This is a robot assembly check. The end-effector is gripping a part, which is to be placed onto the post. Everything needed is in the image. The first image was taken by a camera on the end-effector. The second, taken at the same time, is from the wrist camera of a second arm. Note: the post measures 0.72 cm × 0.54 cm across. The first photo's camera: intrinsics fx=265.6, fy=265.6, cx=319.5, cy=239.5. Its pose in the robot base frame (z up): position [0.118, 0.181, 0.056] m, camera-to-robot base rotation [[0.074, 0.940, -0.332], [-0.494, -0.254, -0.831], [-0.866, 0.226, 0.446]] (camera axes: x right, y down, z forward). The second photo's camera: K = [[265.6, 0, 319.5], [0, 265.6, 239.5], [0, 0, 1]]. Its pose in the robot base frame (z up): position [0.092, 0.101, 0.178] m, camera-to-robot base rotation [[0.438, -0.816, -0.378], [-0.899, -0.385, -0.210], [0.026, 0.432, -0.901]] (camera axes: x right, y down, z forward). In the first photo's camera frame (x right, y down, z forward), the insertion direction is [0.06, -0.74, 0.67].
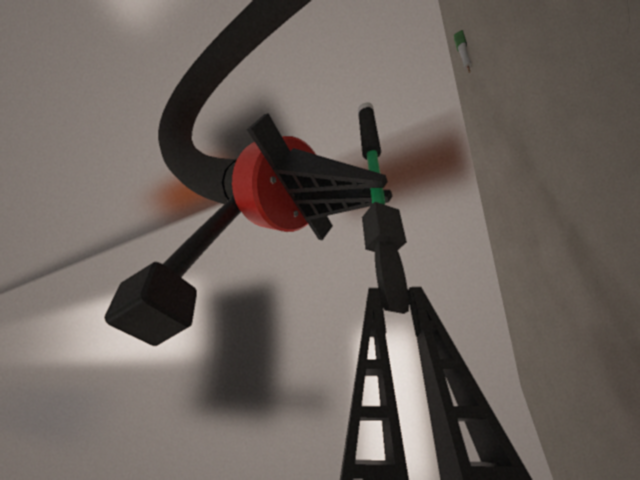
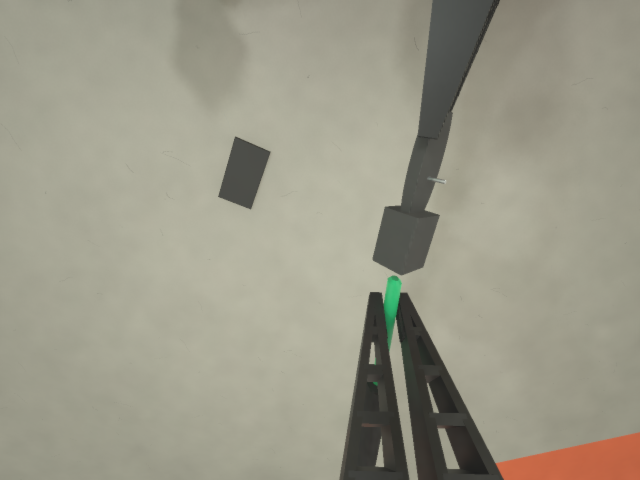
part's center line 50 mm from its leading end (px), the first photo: [394, 298]
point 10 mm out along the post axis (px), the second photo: [398, 255]
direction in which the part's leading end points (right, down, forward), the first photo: [0.01, -0.80, 0.60]
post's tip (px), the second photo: [395, 278]
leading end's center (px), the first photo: [380, 213]
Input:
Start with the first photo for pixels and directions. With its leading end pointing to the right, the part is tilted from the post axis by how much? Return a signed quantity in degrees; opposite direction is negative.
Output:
-1
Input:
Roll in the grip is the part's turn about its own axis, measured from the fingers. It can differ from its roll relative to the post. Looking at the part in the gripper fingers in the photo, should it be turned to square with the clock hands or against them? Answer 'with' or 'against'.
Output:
against
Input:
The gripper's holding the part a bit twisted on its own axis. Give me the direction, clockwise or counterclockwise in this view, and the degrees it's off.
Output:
Clockwise, 25°
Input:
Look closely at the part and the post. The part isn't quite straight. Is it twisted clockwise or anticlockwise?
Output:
clockwise
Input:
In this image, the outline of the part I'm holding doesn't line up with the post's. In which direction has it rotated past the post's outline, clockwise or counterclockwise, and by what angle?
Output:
Clockwise, 43°.
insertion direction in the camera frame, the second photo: [-0.05, 0.93, 0.36]
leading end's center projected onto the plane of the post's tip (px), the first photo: [379, 205]
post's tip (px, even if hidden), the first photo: [379, 205]
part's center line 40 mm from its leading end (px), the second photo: [426, 159]
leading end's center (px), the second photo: [397, 263]
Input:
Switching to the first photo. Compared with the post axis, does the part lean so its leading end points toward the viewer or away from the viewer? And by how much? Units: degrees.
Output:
toward, 6°
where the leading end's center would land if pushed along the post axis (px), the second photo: [395, 278]
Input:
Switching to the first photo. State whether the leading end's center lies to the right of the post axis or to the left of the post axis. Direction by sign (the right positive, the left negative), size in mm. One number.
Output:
0.0
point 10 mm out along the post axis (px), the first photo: [380, 217]
